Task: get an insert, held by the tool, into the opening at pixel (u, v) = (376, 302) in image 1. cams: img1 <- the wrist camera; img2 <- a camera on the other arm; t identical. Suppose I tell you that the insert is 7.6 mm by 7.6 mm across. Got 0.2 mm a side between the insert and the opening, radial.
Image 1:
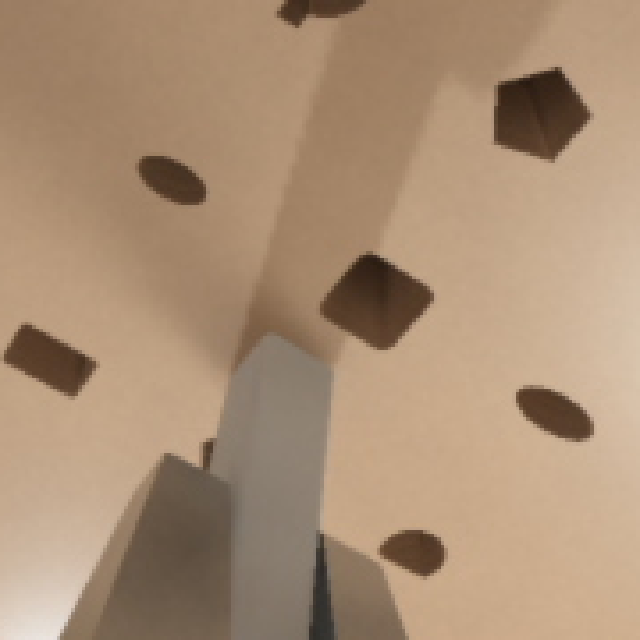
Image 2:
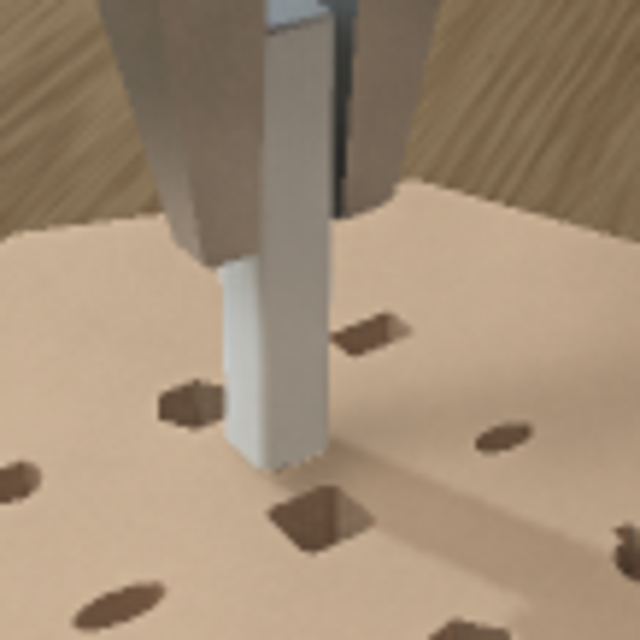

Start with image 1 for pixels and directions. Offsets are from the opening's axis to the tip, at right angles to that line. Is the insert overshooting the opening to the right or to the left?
left

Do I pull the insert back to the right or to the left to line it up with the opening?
right

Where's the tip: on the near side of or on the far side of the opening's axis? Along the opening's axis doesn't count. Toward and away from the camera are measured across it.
far side

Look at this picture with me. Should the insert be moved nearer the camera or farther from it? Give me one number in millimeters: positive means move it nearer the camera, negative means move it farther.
+8.0 mm

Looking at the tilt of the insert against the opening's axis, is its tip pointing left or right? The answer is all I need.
right

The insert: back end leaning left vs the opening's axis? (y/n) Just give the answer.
yes

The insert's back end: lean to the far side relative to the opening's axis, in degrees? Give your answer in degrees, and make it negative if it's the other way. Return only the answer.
-1

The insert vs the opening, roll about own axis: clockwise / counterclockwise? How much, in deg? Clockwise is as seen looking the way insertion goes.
0 deg
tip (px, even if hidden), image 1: (280, 376)
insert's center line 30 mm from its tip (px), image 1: (245, 605)
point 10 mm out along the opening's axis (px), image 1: (378, 367)
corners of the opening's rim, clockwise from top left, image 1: (366, 247), (439, 294), (385, 355), (313, 311)
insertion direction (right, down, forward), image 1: [0.00, -0.63, 0.78]
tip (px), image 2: (277, 446)
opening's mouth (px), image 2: (320, 518)
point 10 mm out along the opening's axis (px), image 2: (317, 423)
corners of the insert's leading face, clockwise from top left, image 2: (229, 440), (288, 419), (326, 452), (266, 474)
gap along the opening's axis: 0.3 mm
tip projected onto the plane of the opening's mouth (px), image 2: (277, 449)
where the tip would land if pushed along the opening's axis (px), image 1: (281, 374)

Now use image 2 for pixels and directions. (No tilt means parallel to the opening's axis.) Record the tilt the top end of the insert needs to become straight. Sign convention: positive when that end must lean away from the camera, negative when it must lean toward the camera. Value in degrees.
-2°

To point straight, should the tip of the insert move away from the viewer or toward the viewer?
away

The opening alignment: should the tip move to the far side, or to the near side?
near side
